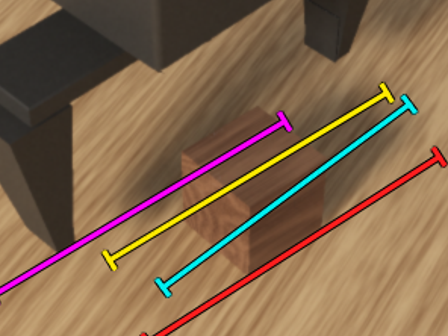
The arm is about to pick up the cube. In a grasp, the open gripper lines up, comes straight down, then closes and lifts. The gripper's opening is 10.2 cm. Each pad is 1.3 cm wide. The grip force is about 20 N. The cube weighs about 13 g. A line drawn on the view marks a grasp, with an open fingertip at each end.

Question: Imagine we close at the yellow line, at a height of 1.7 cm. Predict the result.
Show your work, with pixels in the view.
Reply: Open fingertips: (109, 260) and (386, 92)
Way in: clear.
The fingers overlap it by 1.1 cm from their tips.
Width at the pads: 2.7 cm
Once gripped, the pads press on it head-on.
Weight: about 13 g
Center of mass: (253, 190), 0.3 cm horizontally from the middle of where it's gripped
The pads can hold that.
Answer: It's held firmly, and lifts cleanly.
